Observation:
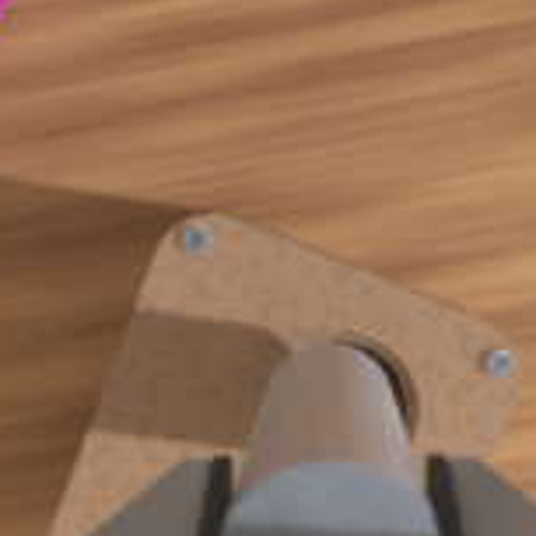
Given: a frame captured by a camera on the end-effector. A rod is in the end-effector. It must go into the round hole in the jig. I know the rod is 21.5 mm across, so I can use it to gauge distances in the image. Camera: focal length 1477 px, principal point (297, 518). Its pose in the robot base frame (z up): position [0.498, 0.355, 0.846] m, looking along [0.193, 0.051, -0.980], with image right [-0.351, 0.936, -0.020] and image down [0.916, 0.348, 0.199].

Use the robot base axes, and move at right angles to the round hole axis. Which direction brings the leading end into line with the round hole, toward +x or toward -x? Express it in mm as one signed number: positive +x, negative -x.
1.3

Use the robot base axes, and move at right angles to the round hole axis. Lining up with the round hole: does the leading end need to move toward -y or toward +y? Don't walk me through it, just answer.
+y

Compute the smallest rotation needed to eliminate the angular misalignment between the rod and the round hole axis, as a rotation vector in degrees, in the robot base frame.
[0, -1, 0]

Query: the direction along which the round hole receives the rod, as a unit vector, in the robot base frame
[0.00, 0.00, -1.00]

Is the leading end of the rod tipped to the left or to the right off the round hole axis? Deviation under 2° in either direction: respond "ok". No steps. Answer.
ok

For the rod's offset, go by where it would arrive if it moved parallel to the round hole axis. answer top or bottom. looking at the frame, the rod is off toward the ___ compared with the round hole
top

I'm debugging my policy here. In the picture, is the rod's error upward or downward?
Upward

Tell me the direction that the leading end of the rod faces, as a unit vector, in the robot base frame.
[-0.02, -0.01, -1.00]

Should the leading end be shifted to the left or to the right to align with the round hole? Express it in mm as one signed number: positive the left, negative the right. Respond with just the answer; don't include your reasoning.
-1.8
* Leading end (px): (328, 407)
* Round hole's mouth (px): (338, 411)
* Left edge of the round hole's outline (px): (271, 411)
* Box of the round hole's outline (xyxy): [271, 343, 406, 478]
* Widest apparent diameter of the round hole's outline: 136 px
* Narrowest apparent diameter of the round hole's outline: 134 px
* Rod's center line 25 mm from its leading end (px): (328, 432)
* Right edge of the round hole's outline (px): (406, 411)
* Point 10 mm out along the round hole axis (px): (339, 418)
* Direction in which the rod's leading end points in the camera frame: [0.02, -0.22, 0.98]

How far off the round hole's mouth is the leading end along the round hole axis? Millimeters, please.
Hard to tell from nearly end-on: about 0 to 19 mm. A look from the side would help.
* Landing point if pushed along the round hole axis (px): (328, 399)
